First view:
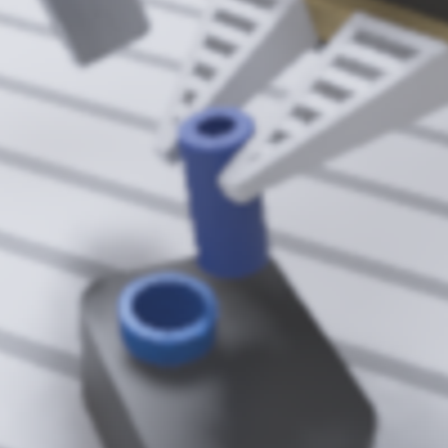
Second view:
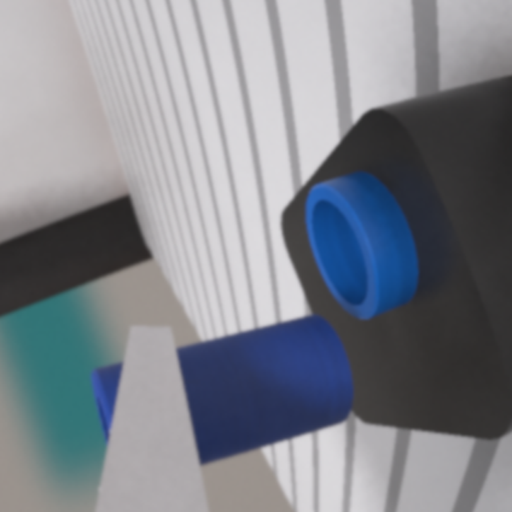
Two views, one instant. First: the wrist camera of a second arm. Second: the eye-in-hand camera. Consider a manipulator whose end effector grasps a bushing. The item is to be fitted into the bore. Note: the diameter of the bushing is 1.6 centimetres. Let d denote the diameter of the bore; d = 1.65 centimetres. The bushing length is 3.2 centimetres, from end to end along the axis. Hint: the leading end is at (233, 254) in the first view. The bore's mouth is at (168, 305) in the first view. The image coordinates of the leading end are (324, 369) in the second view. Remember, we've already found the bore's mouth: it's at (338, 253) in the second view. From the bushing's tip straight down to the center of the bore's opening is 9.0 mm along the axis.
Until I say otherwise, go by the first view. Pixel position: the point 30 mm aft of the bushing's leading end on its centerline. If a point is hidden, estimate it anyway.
(216, 134)
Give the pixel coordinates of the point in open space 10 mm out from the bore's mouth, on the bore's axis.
(168, 269)
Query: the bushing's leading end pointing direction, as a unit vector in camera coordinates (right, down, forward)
[0.11, 0.84, 0.52]
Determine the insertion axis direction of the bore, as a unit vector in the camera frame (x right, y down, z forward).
[-0.04, 0.81, 0.58]
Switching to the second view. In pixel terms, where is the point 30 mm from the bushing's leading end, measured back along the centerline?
(119, 425)
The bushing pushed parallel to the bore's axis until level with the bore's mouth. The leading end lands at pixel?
(378, 347)
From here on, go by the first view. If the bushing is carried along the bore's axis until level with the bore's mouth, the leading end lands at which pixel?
(231, 286)
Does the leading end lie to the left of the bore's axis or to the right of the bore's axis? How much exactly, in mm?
Right, 13 mm
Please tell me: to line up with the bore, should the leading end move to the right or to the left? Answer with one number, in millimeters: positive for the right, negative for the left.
-13
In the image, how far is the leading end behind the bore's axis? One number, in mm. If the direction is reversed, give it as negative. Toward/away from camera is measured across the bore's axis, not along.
7
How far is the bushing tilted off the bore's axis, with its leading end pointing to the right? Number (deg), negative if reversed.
8.7
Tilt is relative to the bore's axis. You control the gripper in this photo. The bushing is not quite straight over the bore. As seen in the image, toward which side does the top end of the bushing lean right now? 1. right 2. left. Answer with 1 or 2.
2
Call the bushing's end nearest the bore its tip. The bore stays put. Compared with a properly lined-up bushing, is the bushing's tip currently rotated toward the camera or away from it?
The tip is rotated 3.5° toward the camera.
